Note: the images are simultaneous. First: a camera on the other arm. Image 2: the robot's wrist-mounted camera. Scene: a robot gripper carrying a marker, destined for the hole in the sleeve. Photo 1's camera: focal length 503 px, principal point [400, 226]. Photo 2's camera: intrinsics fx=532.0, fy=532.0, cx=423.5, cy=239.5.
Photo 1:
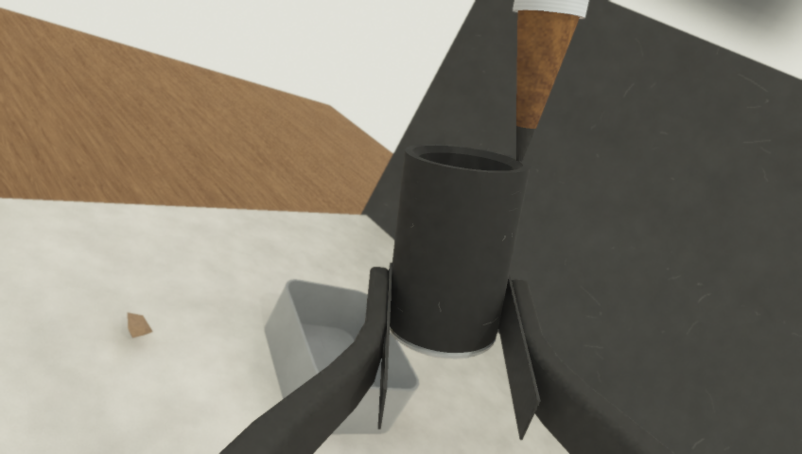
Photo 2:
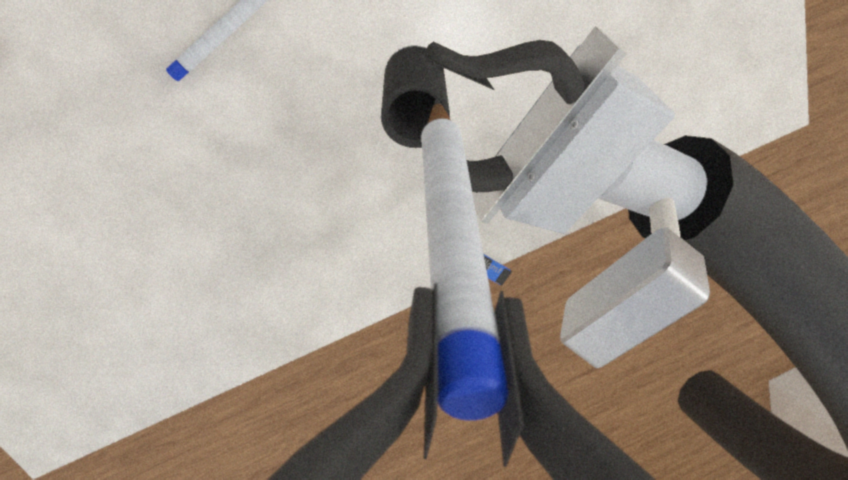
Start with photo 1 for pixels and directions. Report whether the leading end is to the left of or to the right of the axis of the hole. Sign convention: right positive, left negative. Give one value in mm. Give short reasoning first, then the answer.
Leading end at [519, 160], hole at [467, 157]
Gap along the axis ≈ 1.0 mm
Pushed straight in, it lands at [518, 165]
Its miss has a component of 52.1 px right
Scale that way ≈ 4.73 px/mm
Offset = 52.1 / 4.73 = 11.0 mm
=> 11.0

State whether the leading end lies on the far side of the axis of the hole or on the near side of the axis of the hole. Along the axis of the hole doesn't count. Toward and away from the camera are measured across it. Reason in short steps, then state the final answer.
Photo 1: leading end at [519, 160], hole at [467, 157]
Photo 2: leading end at [437, 100], hole at [415, 117]
Let g be the gap along the axis, d the offset away from photo 1's camera, and s the offset to the right in photo 1
s ≈ 11.0 mm
In photo 1 it looks 0.7 mm out along the axis: 0.98 g + 0.18 d - 0.01 s = 0.7
In photo 2 it looks 8.3 mm across the axis (right is positive): -0.72 d + 0.69 s = 8.3
Solving: g = 1.0 mm, d = -1.0 mm
=> Near side
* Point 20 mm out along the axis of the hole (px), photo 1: [482, 60]
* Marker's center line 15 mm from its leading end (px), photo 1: [533, 87]
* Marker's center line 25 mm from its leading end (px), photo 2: [440, 132]
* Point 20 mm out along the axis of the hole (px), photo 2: [416, 142]
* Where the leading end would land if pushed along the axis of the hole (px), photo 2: [436, 99]
